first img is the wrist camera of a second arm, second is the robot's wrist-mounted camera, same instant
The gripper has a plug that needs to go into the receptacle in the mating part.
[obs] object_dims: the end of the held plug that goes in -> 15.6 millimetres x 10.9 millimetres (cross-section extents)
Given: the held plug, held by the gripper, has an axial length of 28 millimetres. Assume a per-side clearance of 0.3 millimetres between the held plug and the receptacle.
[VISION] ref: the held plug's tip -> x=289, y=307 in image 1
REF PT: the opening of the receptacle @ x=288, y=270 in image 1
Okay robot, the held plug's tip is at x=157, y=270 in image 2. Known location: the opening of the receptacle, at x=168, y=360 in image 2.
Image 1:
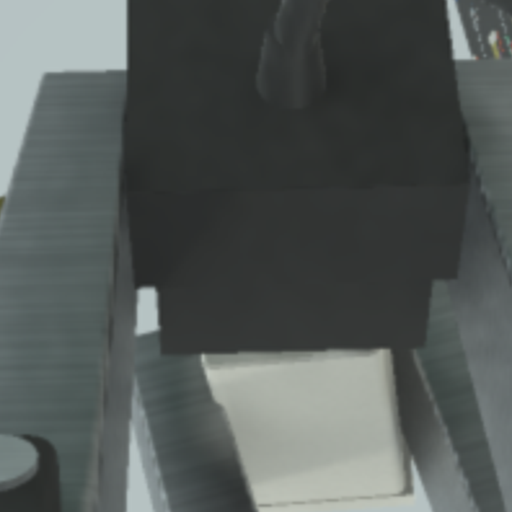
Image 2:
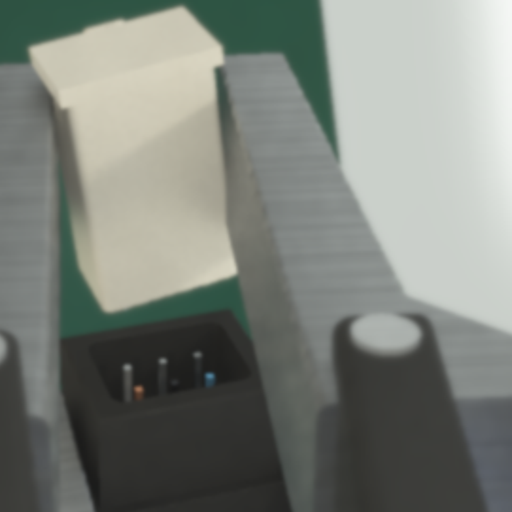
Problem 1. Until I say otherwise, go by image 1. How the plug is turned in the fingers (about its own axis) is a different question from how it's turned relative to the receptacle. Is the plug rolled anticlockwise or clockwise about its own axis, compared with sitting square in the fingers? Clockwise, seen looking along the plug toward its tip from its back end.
Anticlockwise
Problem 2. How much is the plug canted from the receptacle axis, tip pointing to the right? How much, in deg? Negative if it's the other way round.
-8
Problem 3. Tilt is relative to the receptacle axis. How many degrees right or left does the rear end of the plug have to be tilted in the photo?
8° left.
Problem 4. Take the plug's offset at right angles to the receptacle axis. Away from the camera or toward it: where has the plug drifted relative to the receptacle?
Away from it
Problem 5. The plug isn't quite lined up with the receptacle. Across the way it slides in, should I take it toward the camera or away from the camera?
toward
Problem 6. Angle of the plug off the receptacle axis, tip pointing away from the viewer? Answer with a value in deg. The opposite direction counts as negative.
-1
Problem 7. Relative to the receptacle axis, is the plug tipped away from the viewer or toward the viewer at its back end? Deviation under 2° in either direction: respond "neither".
neither
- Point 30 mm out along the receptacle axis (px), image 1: x=284, y=451
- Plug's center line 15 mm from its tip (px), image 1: x=309, y=394
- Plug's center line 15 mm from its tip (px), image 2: x=139, y=153
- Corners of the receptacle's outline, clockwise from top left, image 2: x=85, y=344, x=219, y=320, x=255, y=377, x=114, y=404
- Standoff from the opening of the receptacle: 10 mm
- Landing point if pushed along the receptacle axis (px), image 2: x=157, y=345
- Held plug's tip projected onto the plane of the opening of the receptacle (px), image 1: x=290, y=239
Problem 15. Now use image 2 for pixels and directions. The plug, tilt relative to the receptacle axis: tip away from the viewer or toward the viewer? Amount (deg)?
2° away
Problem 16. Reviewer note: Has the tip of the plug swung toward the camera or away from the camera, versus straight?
The tip has swung 2° away from the camera.
